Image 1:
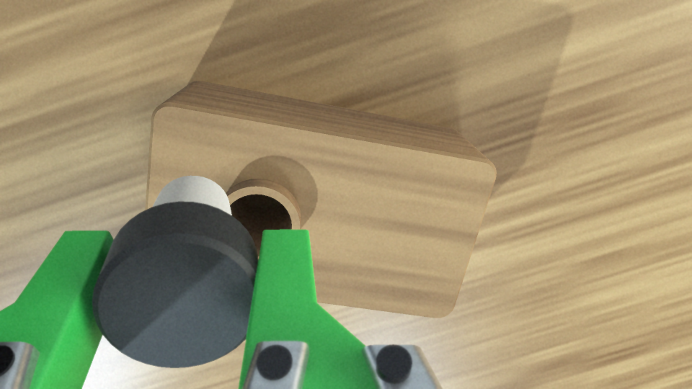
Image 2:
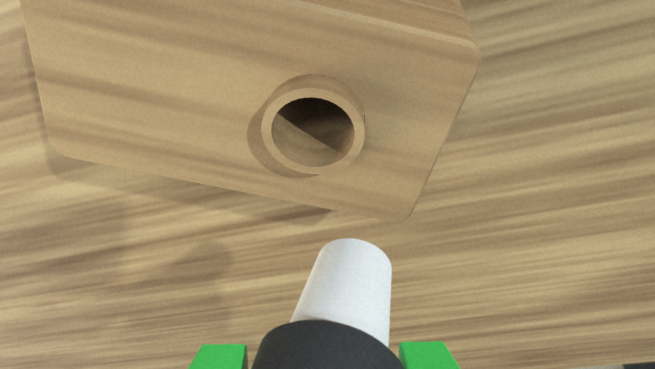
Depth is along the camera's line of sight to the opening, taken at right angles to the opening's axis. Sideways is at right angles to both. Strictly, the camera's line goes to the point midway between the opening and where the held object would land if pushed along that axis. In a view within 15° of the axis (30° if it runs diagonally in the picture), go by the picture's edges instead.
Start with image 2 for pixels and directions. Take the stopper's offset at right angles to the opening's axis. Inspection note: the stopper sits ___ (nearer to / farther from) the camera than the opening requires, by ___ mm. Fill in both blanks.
Farther from, 15 mm
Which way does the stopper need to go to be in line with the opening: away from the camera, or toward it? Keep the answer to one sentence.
It needs to go toward the camera.
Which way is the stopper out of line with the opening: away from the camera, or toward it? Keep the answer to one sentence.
It is out of line away from the camera.
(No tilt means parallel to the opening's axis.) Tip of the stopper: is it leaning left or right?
Right.
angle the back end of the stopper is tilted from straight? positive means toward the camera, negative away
+3°
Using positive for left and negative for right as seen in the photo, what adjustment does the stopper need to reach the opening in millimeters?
+11 mm
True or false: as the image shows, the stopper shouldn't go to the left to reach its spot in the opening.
False
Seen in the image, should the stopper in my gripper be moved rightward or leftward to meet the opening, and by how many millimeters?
Leftward, 11 mm
